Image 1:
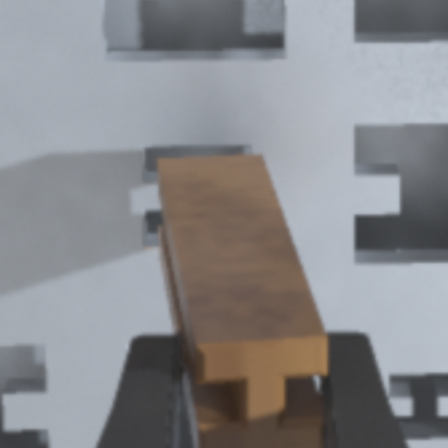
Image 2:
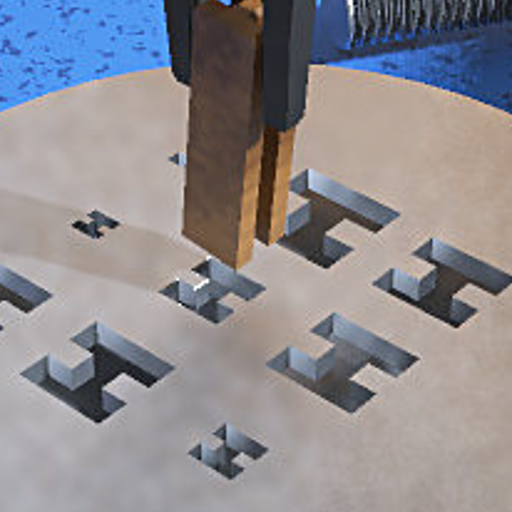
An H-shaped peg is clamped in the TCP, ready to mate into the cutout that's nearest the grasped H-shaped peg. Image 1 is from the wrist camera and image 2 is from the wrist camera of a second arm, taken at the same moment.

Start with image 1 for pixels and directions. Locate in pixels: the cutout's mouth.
[196, 197]
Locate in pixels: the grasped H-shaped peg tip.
[209, 202]
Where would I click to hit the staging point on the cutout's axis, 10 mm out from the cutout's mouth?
[195, 224]
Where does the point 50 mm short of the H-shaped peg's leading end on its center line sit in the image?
[261, 397]
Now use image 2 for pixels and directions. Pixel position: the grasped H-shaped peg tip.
[232, 238]
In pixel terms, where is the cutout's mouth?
[213, 289]
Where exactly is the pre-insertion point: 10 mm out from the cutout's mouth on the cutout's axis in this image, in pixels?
[213, 245]
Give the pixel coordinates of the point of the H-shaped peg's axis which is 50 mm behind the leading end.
[251, 10]
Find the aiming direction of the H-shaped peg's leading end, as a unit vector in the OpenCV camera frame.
[-0.05, 0.73, 0.68]
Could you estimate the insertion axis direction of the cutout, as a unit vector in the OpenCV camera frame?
[0.00, 0.80, 0.60]
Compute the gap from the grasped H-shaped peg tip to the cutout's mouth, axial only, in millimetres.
10.9 mm
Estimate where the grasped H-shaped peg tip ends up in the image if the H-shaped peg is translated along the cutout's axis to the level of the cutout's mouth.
[232, 286]
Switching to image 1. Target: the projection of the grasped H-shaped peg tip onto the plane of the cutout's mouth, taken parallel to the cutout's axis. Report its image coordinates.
[211, 174]
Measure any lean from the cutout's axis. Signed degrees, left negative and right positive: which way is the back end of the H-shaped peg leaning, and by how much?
+6.8°
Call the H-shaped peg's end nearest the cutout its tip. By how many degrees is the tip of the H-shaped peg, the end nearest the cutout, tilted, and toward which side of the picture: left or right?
6.8° to the left
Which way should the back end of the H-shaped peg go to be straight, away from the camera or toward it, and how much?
Toward the camera, 2.4 degrees.
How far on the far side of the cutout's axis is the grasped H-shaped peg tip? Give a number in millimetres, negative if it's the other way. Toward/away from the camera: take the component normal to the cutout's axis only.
-3.2
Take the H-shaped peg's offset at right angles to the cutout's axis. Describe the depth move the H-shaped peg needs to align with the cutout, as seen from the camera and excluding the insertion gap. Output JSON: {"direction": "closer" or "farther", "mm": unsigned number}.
{"direction": "farther", "mm": 3.2}
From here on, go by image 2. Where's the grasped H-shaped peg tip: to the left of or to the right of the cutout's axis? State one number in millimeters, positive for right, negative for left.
3.5
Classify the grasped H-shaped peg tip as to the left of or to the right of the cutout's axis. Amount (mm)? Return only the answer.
right, 3.5 mm
